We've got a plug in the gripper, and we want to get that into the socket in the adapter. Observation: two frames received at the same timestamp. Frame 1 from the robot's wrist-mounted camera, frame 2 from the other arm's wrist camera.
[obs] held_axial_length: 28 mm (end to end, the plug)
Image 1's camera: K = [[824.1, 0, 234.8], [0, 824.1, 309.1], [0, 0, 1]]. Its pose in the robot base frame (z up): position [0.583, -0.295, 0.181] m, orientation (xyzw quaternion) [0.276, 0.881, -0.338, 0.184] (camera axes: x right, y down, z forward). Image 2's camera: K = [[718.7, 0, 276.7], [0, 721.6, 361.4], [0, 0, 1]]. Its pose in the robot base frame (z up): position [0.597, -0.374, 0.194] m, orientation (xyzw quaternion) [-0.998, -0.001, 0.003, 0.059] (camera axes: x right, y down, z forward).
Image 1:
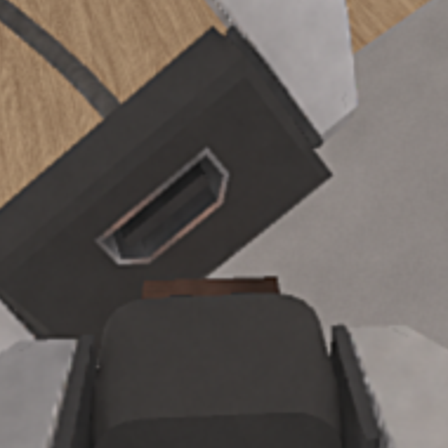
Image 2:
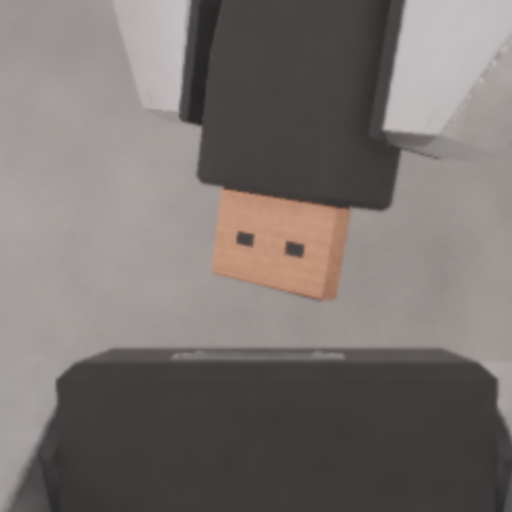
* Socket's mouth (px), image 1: [168, 214]
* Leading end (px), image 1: [211, 296]
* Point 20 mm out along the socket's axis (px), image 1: [207, 305]
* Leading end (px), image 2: [276, 286]
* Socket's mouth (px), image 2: [258, 355]
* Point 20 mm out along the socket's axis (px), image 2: [258, 133]
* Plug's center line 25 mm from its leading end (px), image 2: [314, 24]
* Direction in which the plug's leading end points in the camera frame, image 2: [-0.14, 0.96, 0.24]
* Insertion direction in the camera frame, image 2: [0.00, 0.99, 0.11]
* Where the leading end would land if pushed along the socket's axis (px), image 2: [276, 348]
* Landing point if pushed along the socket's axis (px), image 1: [199, 269]

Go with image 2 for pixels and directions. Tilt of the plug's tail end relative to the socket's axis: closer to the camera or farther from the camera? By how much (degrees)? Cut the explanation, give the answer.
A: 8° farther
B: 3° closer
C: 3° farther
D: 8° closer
D

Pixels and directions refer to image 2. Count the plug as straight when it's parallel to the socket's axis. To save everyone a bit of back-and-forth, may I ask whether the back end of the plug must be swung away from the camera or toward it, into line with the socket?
Away

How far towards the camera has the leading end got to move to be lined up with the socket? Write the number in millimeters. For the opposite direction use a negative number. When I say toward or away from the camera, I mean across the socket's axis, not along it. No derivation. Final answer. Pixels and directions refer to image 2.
8

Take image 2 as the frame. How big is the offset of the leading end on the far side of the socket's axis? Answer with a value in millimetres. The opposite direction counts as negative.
8

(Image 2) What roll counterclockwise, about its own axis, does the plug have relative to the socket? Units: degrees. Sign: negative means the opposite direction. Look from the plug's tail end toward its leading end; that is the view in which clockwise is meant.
-36

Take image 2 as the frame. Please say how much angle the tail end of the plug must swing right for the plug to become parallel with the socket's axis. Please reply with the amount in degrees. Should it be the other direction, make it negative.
-8

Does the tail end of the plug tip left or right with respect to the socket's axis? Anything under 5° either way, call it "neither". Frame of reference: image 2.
Right

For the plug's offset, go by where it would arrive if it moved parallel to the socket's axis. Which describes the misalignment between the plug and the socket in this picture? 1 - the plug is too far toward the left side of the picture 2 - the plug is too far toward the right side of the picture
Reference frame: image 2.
2

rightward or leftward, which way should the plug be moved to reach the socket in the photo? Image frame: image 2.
leftward
